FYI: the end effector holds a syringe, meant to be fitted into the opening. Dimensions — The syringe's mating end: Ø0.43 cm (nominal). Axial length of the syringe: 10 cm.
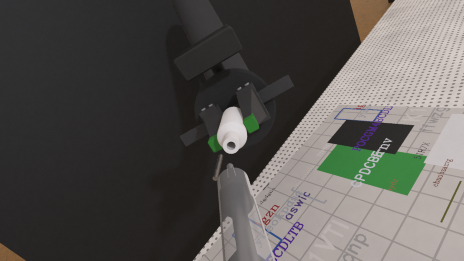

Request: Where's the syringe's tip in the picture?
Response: [229, 166]
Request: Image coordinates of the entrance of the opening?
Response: [231, 145]
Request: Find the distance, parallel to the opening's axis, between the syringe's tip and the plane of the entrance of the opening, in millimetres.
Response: 14 mm
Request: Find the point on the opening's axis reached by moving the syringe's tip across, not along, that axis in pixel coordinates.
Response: [230, 154]
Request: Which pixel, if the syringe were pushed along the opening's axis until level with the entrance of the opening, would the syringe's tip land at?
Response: [230, 157]
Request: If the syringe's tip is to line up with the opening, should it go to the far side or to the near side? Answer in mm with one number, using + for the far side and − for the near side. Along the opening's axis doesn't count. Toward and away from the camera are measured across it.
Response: -7
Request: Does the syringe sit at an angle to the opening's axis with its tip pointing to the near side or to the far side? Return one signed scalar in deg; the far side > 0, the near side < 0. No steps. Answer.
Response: -1.2
